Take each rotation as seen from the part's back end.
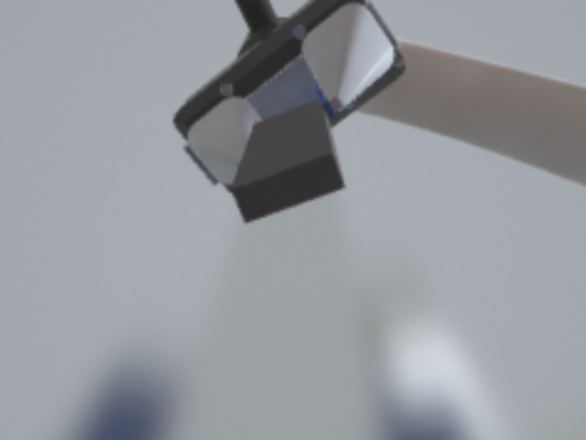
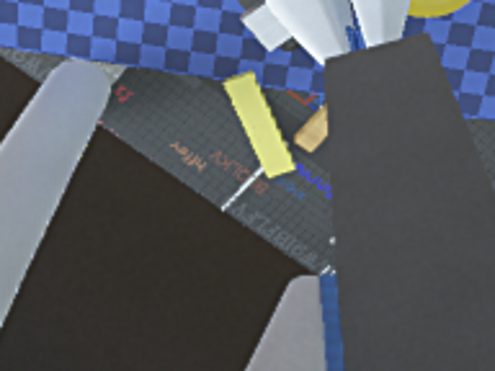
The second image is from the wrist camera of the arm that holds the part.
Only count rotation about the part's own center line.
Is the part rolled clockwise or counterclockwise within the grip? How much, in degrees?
17° counterclockwise
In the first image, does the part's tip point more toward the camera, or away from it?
toward
